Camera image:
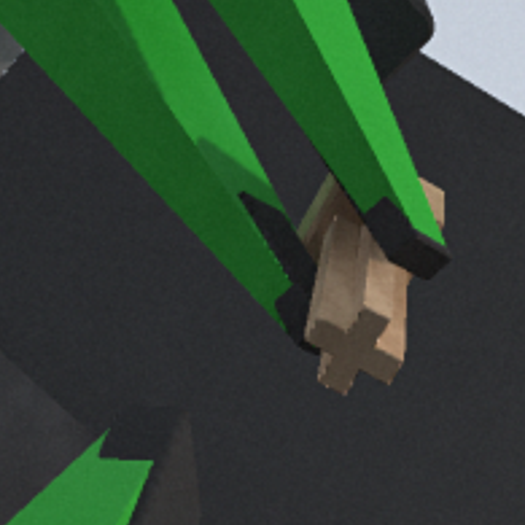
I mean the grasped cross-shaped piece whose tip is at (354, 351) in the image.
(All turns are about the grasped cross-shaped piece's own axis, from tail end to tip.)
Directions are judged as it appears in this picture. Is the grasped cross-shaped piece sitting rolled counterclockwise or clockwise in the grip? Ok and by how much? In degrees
15° counterclockwise
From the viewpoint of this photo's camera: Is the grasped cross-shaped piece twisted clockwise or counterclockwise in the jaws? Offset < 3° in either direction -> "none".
Counterclockwise
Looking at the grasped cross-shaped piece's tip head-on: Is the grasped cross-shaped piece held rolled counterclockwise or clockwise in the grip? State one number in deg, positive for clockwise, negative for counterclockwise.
-15
